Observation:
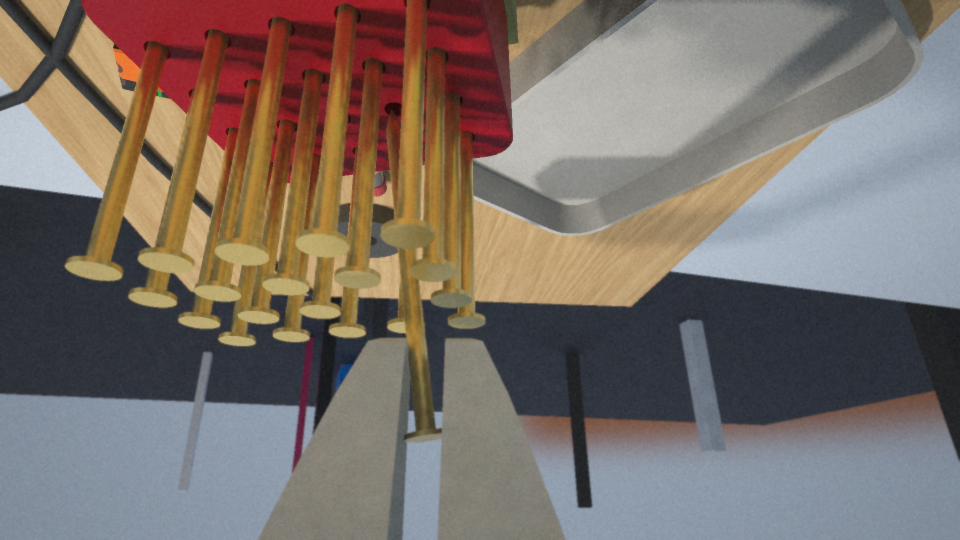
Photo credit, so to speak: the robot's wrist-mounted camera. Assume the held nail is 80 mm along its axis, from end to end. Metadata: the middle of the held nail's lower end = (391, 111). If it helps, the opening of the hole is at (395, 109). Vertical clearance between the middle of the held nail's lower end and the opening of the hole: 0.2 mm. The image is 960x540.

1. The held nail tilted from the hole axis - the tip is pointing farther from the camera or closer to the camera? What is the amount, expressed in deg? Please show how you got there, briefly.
If it were straight, the held nail would be seen about 50° from end-on
It's seen about 49° from end-on
Its tail end leans 50 - 49 = 1° closer to the camera, so its tip points farther from the camera
=> Farther, 1 degree
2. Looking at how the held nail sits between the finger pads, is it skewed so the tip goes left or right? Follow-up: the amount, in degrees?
Left, 8 degrees
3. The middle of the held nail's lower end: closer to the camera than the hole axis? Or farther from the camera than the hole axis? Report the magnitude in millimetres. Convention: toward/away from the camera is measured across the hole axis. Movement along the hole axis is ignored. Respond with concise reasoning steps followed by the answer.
Tip at (391, 111), hole at (395, 109)
Gap along the axis ≈ 0.2 mm
Pushed straight in, it lands at (391, 110)
Its miss has a component of 1.1 px farther from the camera
Scale that way ≈ 2.66 px/mm
Offset = 1.1 / 2.66 = 0.4 mm
=> Farther, 0.4 mm
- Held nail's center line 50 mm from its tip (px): (411, 294)
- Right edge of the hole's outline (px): (405, 110)
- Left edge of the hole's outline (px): (384, 108)
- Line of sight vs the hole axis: 50 degrees
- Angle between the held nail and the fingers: 11 degrees
